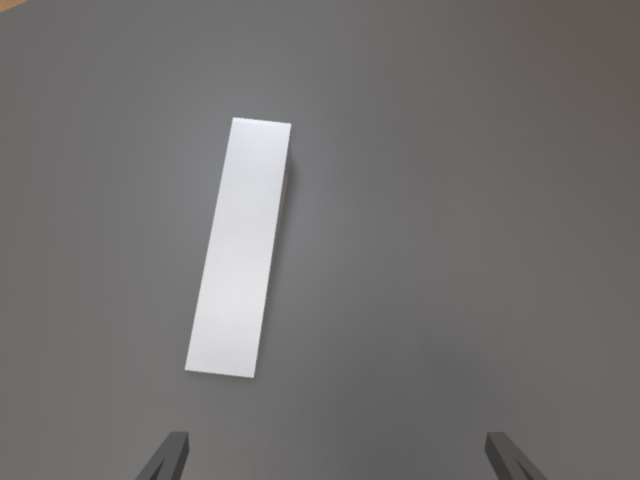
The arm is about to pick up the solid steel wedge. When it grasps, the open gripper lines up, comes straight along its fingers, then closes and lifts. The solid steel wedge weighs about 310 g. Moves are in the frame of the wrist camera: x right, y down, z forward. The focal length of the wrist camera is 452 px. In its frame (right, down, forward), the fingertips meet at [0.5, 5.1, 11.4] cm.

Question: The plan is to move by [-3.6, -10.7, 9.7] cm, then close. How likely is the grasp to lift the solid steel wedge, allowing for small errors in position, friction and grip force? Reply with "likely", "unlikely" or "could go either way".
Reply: could go either way
